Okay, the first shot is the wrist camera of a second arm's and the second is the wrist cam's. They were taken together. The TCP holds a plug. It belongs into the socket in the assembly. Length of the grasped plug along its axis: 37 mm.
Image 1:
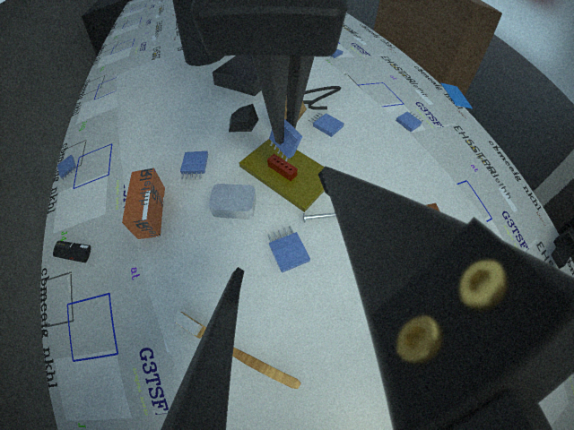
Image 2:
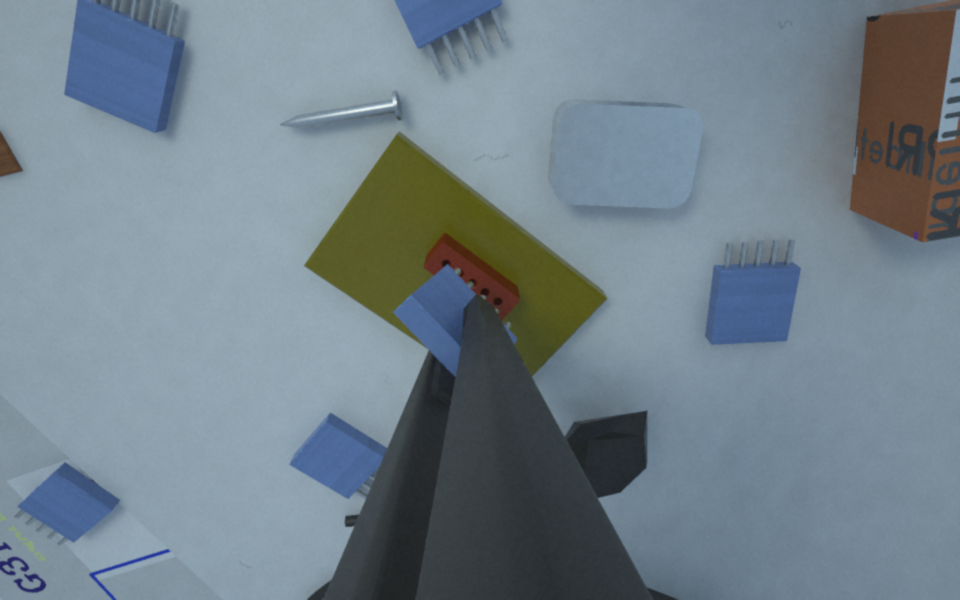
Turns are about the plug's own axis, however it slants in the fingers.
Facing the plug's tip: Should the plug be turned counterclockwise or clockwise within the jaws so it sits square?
Clockwise
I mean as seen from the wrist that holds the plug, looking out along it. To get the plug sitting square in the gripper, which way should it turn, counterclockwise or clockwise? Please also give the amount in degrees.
Counterclockwise, 6.6°
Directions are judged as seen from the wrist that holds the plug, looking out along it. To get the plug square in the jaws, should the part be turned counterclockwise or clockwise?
Counterclockwise
